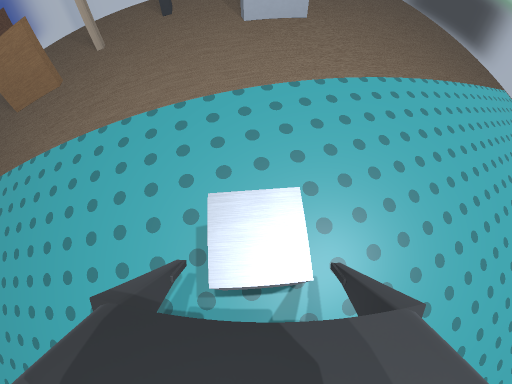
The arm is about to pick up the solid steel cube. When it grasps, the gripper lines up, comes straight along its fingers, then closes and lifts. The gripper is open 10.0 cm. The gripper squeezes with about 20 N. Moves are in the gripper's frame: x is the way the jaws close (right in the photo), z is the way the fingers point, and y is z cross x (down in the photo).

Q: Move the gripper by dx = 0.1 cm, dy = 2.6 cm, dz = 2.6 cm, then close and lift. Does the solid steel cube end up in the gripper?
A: No
